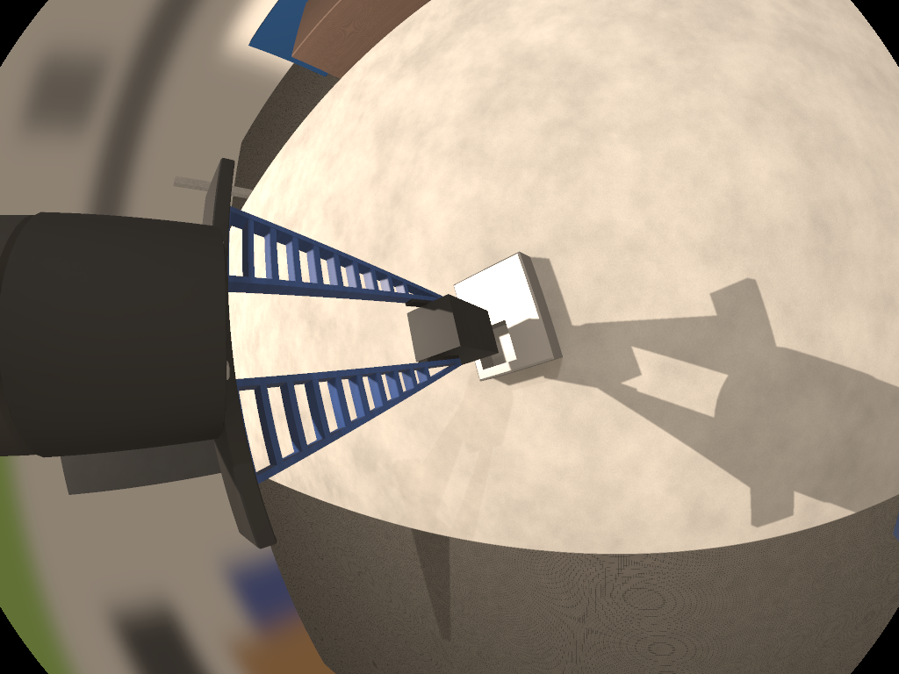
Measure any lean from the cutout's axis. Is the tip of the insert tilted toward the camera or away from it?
away

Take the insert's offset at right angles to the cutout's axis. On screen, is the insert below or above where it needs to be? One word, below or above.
above

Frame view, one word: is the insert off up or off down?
up

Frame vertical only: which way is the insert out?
Toward the top

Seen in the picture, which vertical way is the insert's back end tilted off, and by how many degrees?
Up, 7°

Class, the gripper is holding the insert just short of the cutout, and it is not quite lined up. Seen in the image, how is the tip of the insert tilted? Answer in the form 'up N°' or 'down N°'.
down 7°

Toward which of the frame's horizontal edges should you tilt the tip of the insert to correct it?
Toward the top edge
